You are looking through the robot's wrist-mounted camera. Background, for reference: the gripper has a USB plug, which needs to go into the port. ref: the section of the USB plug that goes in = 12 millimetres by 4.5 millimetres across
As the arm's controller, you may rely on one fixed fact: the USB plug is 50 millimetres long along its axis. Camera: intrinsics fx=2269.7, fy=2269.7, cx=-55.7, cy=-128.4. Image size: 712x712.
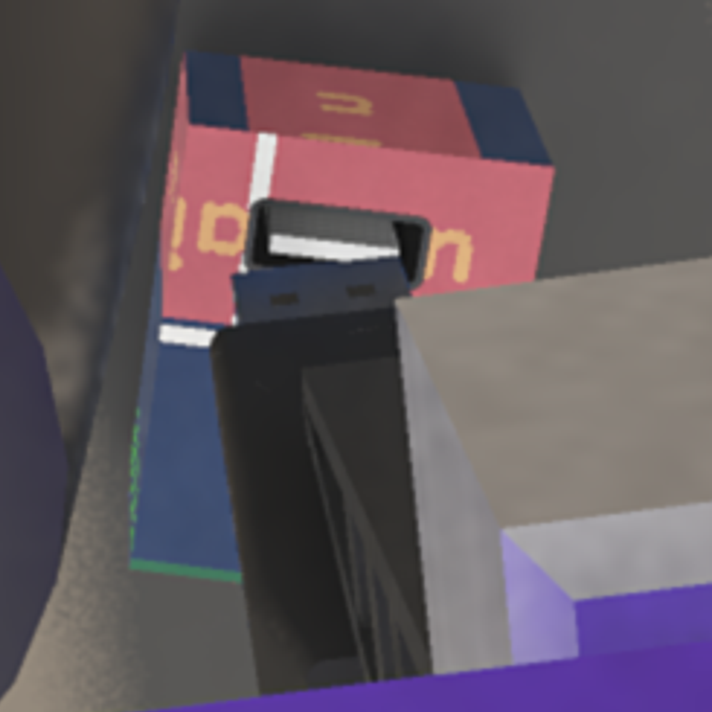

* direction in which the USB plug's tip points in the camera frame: [0.05, -0.23, 0.97]
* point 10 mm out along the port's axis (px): x=348, y=305
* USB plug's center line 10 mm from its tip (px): x=333, y=352
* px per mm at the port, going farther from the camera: 12.1
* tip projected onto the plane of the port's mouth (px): x=306, y=232
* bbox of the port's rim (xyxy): [249, 204, 425, 284]
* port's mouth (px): x=336, y=244
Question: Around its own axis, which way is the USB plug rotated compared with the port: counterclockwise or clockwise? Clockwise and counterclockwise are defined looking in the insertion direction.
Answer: counterclockwise
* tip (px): x=316, y=291
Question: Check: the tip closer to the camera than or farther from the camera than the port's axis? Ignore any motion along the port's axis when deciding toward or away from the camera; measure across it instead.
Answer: closer
